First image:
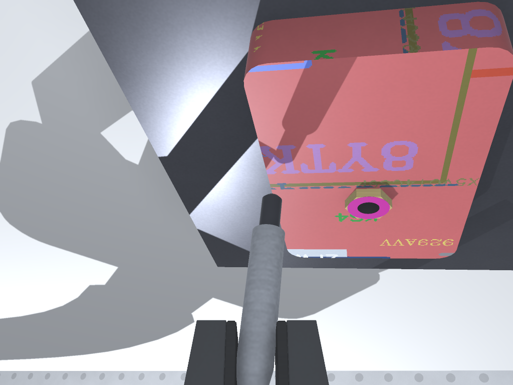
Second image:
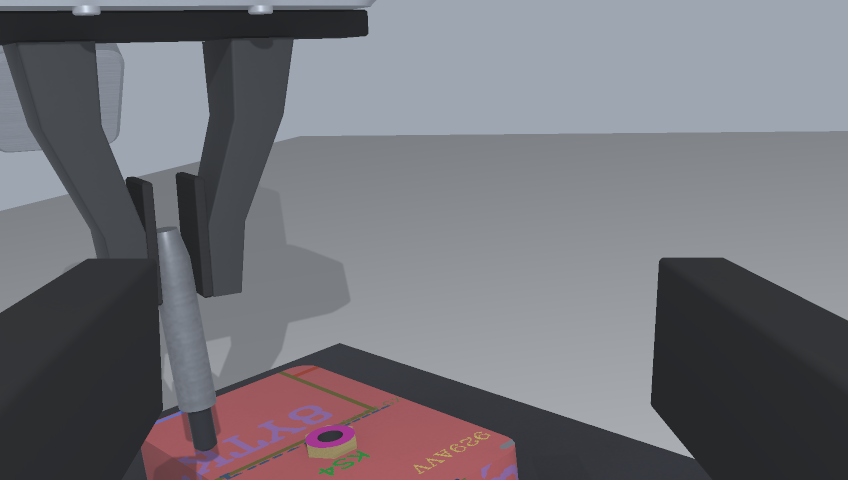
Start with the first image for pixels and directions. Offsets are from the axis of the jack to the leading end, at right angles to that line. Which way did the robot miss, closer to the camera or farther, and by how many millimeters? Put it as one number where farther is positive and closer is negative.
-10.4 mm
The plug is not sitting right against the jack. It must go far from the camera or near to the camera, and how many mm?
Far from the camera, by 10.4 mm.
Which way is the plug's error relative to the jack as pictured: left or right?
Left
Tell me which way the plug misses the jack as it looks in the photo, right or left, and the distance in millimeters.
Left, 26.9 millimeters
